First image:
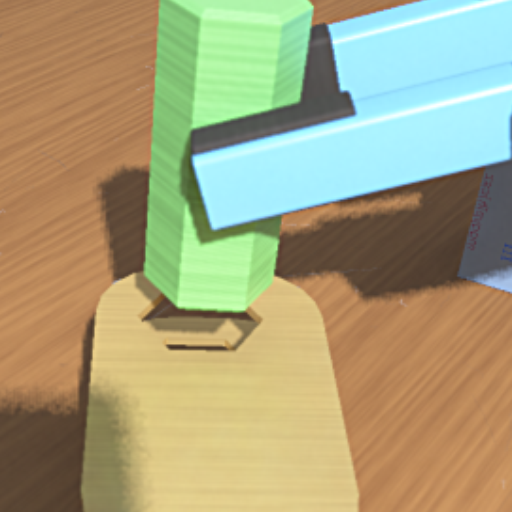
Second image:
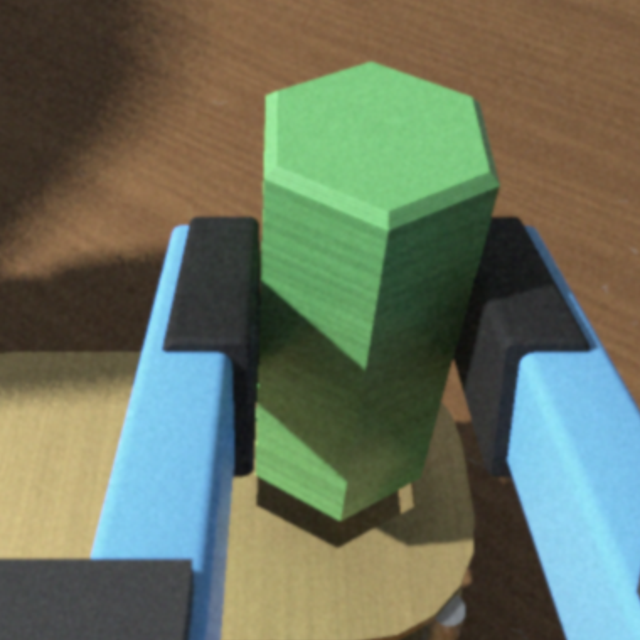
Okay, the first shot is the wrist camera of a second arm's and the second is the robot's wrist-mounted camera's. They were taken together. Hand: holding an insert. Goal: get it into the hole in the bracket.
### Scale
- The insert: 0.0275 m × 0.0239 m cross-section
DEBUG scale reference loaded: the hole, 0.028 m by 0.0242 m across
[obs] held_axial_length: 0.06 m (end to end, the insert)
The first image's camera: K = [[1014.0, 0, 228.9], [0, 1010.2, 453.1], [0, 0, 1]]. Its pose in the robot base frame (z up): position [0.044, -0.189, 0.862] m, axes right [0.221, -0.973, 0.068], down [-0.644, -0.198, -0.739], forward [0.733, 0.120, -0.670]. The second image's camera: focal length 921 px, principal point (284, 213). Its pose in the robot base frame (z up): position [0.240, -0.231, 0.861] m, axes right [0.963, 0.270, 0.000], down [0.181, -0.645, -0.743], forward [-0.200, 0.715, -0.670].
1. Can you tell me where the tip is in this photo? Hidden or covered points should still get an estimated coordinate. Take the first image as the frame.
(208, 283)

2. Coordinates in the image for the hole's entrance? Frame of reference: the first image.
(200, 317)

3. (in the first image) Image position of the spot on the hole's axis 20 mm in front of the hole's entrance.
(205, 238)

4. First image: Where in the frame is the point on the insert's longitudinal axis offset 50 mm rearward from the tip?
(232, 47)

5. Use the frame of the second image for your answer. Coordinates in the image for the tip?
(335, 439)

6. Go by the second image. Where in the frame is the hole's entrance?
(333, 465)

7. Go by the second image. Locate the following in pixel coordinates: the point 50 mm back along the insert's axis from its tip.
(369, 196)

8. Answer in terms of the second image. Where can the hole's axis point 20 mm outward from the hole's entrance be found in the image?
(338, 387)

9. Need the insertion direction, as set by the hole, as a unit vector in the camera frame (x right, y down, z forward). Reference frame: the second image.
[0.00, 0.74, 0.67]

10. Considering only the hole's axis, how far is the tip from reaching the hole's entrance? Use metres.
0.009 m

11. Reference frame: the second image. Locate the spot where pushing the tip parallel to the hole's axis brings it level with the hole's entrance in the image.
(333, 472)

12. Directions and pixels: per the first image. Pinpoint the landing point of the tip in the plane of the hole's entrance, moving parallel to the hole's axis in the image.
(206, 318)

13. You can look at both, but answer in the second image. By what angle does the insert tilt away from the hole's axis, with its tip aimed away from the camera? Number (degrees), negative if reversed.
2

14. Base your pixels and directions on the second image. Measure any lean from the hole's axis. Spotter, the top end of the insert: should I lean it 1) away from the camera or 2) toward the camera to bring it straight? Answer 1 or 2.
1

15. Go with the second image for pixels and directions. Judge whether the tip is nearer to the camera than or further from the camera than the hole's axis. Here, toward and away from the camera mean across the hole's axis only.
Nearer

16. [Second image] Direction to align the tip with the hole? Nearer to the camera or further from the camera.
Further

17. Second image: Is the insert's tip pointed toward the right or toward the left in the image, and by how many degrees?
Toward the left, 2°

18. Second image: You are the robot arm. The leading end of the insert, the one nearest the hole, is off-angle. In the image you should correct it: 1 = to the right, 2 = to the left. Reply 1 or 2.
1

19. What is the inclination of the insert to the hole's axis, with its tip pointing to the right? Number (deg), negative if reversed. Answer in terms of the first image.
-2

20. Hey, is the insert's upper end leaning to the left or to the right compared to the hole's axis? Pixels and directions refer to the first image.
Right
